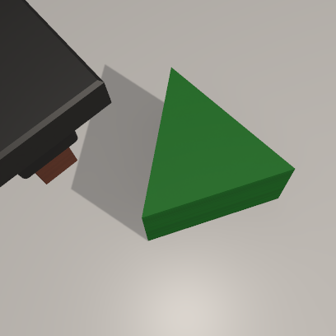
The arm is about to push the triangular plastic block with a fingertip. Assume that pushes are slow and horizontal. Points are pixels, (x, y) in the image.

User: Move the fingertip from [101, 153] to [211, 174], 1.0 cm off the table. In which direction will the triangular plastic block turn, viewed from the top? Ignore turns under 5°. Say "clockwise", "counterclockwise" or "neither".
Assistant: neither
